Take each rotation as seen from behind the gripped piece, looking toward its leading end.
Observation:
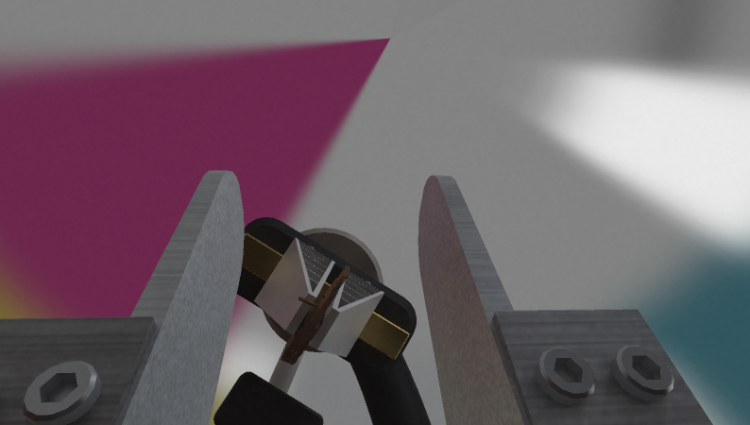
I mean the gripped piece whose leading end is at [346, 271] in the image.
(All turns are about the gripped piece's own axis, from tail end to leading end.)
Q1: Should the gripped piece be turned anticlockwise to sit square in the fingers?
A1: Yes
